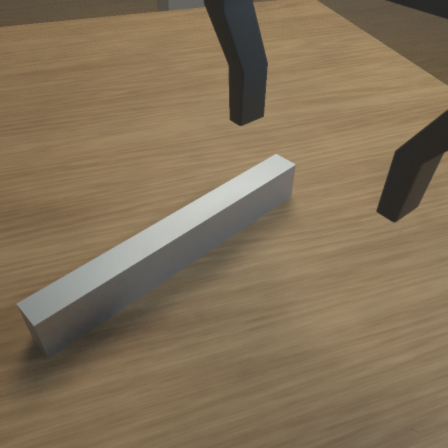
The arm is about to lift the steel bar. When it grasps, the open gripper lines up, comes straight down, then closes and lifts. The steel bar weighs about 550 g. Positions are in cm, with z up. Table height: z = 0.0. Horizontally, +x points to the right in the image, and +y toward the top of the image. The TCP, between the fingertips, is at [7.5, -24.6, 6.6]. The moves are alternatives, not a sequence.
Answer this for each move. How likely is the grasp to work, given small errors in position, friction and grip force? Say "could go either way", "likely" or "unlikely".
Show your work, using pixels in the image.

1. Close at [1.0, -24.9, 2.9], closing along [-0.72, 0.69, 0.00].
Open fingertips: [128, 184] and [239, 260]
Their height above the table: 2.9 cm
Way in: clear.
Between the pads: nothing. They close 0.4 cm short of it.
Answer: unlikely

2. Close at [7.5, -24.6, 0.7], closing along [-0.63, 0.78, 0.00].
Open fingertips: [247, 207] and [358, 292]
Their height above the table: 0.7 cm
Way in: a finger hits the steel bar at [250, 171].
Answer: unlikely

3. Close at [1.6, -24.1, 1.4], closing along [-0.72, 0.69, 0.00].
Open fingertips: [144, 196] and [250, 270]
Their height above the table: 1.4 cm
Way in: clear.
The fingers overlap it by 1.2 cm from their tips.
Width at the pads: 1.6 cm
Once gripped, the pads press on it head-on.
Weight: about 550 g
Center of mass: [180, 239], 0.9 cm horizontally from the middle of where it's gripped
The pads can hold that.
Answer: likely

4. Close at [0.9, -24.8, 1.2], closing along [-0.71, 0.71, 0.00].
Open fingertips: [132, 205] and [234, 283]
Their height above the table: 1.2 cm
Way in: clear.
The fingers overlap it by 1.4 cm from their tips.
Width at the pads: 1.5 cm
Once gripped, the pads press on it head-on.
Weight: about 550 g
Center of mass: [180, 239], 0.1 cm horizontally from the middle of where it's gripped
The pads can hold that.
Answer: likely

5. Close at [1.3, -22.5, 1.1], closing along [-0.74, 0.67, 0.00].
Open fingertips: [142, 184] and [244, 250]
Their height above the table: 1.1 cm
Way in: clear.
The fingers overlap it by 1.4 cm from their tips.
Width at the pads: 1.6 cm
Once gripped, the pads press on it head-on.
Weight: about 550 g
Center of mass: [180, 239], 1.9 cm horizontally from the middle of where it's gripped
The pads can hold that.
Answer: likely
